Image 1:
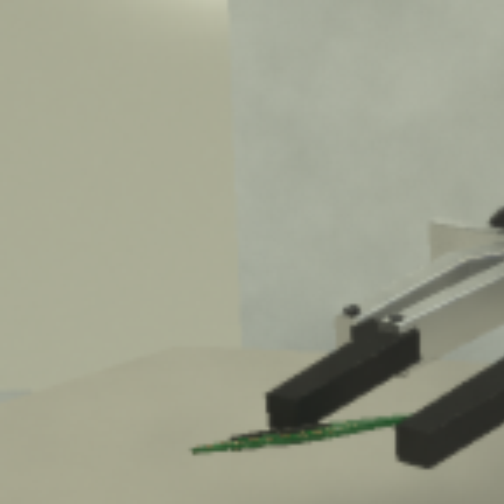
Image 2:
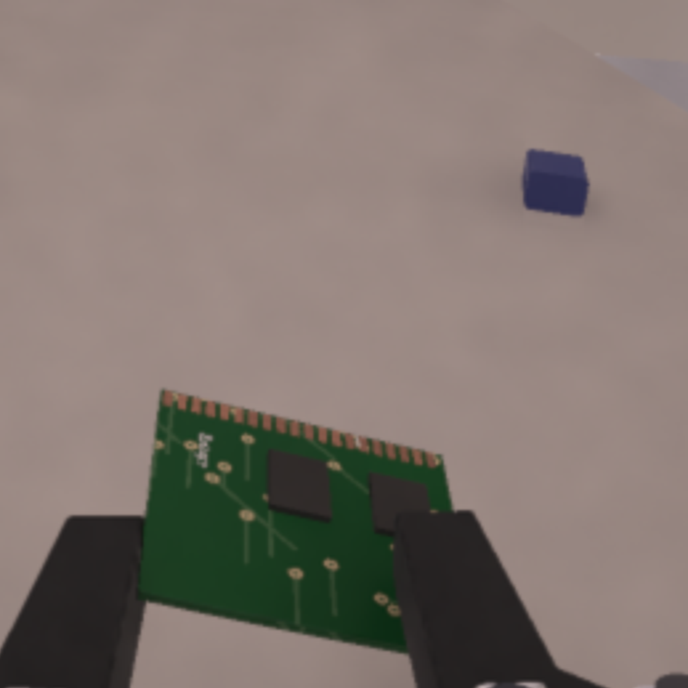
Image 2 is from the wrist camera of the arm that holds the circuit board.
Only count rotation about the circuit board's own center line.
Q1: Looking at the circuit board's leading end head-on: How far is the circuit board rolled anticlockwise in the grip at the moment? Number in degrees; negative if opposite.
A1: +17

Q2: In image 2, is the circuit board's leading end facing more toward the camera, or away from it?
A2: away

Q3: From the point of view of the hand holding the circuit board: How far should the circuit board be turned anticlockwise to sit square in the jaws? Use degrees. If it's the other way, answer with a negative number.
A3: +17
